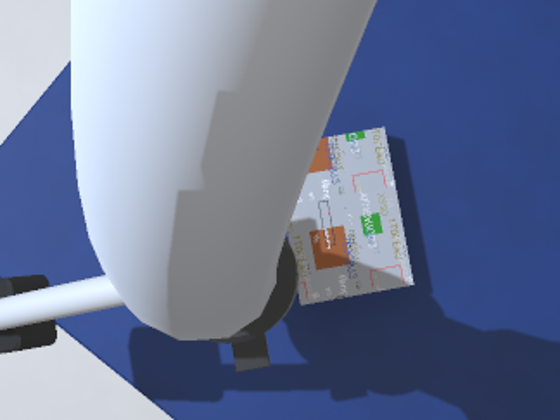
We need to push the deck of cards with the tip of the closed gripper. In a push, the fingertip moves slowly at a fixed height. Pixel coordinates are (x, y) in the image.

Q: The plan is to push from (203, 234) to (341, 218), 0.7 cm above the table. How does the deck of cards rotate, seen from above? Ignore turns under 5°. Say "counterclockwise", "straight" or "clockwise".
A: straight
